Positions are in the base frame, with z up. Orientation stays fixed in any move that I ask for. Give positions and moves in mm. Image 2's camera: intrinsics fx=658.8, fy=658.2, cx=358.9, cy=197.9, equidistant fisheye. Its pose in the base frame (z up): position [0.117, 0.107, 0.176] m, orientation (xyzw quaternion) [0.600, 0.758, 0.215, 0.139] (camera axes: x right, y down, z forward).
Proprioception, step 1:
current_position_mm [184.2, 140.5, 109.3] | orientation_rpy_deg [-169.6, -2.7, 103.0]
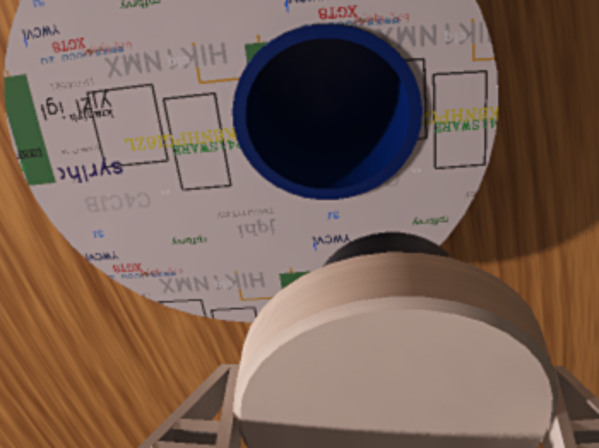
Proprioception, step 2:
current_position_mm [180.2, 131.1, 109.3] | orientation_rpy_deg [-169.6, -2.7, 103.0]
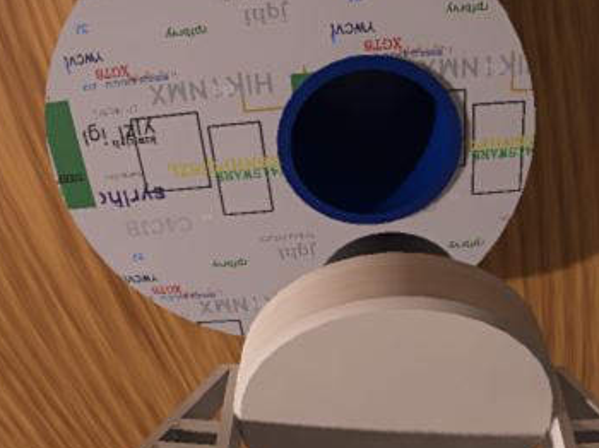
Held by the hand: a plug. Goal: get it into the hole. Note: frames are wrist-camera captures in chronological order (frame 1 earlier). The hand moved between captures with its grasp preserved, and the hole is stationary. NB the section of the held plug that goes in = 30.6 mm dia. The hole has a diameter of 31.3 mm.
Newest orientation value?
[-169.6, -2.7, 103.0]
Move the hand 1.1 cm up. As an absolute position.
[180.2, 131.1, 120.3]
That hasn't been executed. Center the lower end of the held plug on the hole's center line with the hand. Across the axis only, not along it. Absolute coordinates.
[169.2, 127.0, 109.3]
